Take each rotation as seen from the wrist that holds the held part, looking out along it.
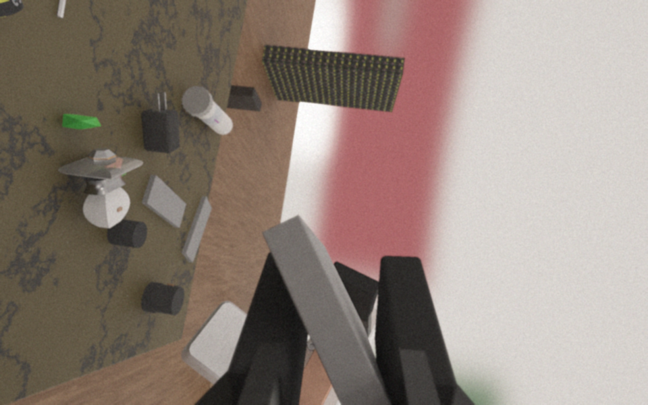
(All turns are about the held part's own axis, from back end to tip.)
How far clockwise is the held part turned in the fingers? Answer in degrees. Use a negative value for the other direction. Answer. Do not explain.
-28
